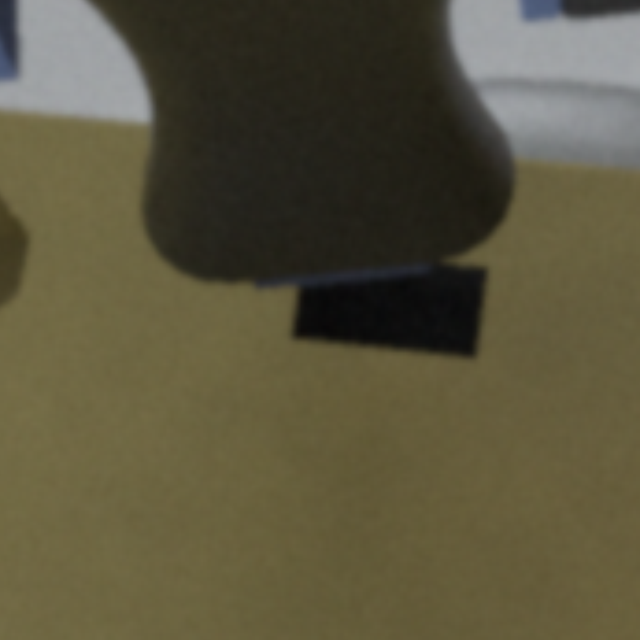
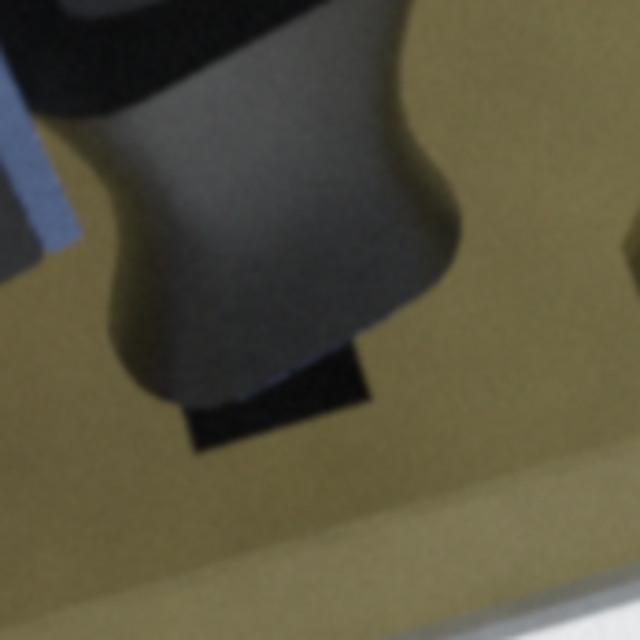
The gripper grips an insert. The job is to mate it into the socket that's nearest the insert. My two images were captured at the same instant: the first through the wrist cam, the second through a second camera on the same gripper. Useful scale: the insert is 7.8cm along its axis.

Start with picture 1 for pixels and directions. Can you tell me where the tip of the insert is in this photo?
(340, 245)
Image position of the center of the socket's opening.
(389, 302)
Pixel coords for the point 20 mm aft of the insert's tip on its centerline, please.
(314, 132)
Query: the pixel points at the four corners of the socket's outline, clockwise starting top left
(303, 247), (489, 266), (477, 359), (289, 339)
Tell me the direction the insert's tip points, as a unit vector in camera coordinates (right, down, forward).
[0.11, 0.28, 0.95]
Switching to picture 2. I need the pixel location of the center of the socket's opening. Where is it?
(270, 384)
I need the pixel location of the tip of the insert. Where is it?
(297, 328)
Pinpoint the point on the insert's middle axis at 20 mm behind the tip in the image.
(272, 219)
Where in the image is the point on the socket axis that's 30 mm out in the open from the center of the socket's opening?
(226, 233)
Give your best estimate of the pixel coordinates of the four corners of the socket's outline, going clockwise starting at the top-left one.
(168, 367), (346, 313), (374, 401), (194, 456)
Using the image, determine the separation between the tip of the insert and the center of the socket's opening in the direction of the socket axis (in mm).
10.9
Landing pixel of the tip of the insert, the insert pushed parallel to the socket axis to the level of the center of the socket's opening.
(308, 376)
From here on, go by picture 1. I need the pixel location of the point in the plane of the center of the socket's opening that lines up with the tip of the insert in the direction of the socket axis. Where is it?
(351, 295)
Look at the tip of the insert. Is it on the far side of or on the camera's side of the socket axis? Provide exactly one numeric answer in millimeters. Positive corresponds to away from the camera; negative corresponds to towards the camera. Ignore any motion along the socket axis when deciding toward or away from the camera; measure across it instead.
1.2
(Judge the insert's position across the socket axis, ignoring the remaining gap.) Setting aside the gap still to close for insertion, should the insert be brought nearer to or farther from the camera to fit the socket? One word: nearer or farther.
nearer
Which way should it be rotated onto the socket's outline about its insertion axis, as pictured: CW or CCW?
CW
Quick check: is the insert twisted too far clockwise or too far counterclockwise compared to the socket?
counterclockwise
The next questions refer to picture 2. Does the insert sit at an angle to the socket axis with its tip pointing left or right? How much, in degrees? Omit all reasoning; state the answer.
0 deg
